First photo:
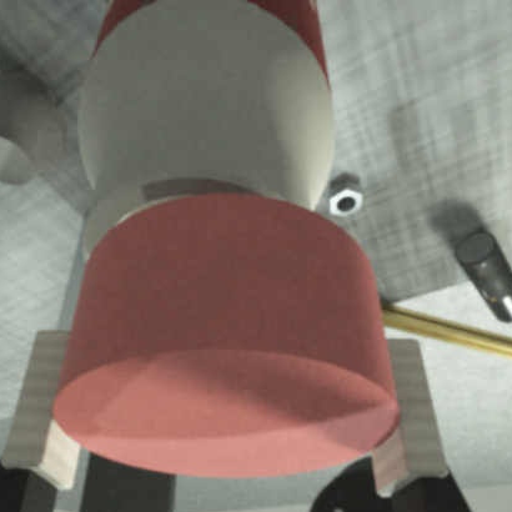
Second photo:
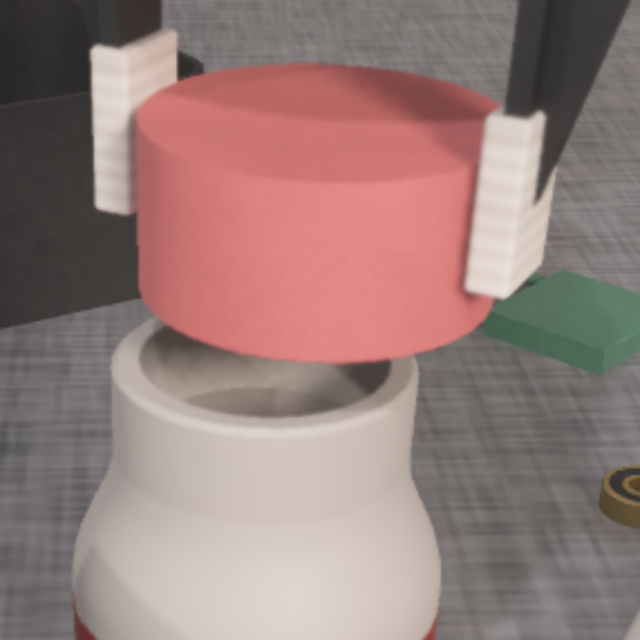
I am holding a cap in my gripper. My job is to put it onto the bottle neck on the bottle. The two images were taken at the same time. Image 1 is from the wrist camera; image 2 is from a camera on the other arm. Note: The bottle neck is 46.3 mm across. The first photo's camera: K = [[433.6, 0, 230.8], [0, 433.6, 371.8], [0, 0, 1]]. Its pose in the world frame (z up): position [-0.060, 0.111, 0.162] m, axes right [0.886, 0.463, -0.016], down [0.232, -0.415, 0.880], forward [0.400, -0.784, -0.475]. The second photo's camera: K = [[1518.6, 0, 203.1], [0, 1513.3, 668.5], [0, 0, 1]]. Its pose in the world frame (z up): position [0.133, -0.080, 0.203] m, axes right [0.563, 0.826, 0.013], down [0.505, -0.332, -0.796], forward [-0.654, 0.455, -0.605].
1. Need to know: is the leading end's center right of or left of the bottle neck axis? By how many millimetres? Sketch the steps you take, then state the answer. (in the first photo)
Leading end at (229, 309), bottle neck at (200, 272)
Gap along the axis ≈ 11.6 mm
Pushed straight on, it lands at (230, 261)
Its miss has a component of 29.2 px right
Scale that way ≈ 5.01 px/mm
Offset = 29.2 / 5.01 = 5.8 mm
Answer: Right, 5.8 mm
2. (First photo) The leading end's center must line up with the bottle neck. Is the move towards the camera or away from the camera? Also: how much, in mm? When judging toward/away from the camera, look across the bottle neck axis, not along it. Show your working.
The first photo: leading end at (229, 309), bottle neck at (200, 272)
The second photo: leading end at (315, 286), bottle neck at (265, 358)
Let g be the gap along the axis, d the offset away from the first photo's camera, and s the offset to the right in the first photo
s ≈ 5.8 mm
In the first photo it looks 6.1 mm out along the axis: 0.75 g + 0.66 d - 0.03 s = 6.1
In the second photo it looks 10.6 mm out along the axis: 0.9 g - 0.38 d - 0.21 s = 10.6
Solving: g = 11.6 mm, d = -3.7 mm
Answer: Away, 3.7 mm
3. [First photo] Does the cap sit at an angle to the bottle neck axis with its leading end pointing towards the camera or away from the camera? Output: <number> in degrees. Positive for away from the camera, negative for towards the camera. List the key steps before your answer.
If it were straight, the cap would be seen about 53° from end-on
It's seen about 53° from end-on
Its rear end leans 53 - 53 = 0°
Answer: 0
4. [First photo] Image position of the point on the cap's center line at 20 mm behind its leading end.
(226, 409)
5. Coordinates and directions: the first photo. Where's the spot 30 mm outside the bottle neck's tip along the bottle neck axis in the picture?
(191, 408)
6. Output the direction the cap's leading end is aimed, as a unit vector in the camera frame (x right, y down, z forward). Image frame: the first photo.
[0.02, -0.88, 0.47]
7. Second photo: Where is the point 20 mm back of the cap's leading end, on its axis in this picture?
(323, 148)
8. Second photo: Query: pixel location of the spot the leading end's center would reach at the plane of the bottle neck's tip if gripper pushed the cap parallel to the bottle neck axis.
(310, 358)
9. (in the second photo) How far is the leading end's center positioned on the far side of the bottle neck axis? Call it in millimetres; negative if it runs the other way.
0.5
